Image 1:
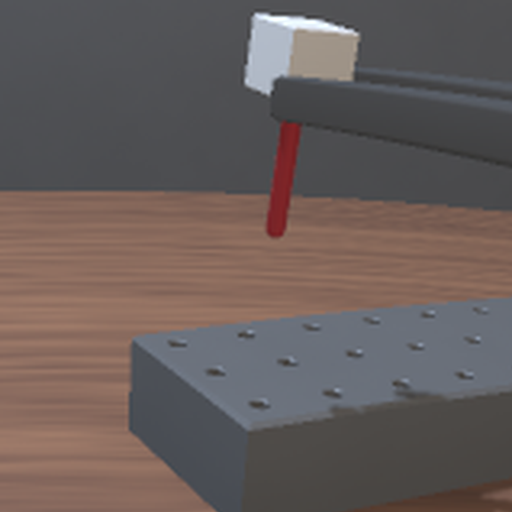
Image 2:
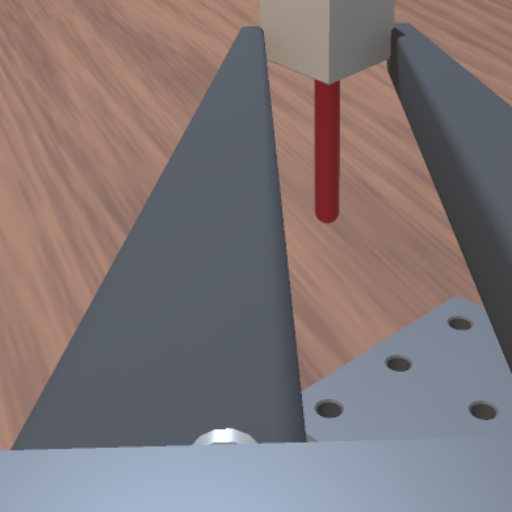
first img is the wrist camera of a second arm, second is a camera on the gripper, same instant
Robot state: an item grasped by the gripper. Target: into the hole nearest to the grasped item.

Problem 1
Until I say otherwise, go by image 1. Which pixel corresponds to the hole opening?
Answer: (259, 404)
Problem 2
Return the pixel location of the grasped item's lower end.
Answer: (274, 237)
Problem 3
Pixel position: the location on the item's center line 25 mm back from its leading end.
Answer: (290, 132)
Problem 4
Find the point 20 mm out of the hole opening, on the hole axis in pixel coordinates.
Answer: (266, 326)
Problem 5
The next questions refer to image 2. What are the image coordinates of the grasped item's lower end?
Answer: (327, 221)
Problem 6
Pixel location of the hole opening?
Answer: (329, 408)
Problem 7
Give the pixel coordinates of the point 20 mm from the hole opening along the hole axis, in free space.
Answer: (329, 322)
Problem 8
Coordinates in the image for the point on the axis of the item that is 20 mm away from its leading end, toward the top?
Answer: (327, 126)
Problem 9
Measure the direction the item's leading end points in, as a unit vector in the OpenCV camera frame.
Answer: [0.03, 0.93, 0.38]
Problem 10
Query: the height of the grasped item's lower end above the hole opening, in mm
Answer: 42
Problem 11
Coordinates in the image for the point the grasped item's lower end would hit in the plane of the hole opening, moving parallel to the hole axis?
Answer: (326, 408)
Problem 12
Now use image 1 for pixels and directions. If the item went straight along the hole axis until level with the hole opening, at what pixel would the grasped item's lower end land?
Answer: (259, 405)
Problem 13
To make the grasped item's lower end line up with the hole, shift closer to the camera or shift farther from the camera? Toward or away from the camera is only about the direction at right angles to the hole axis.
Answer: Farther
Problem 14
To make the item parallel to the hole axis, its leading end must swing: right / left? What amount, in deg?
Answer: 4° right
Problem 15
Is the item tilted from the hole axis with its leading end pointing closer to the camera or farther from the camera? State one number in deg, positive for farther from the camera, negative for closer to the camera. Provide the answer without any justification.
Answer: 1
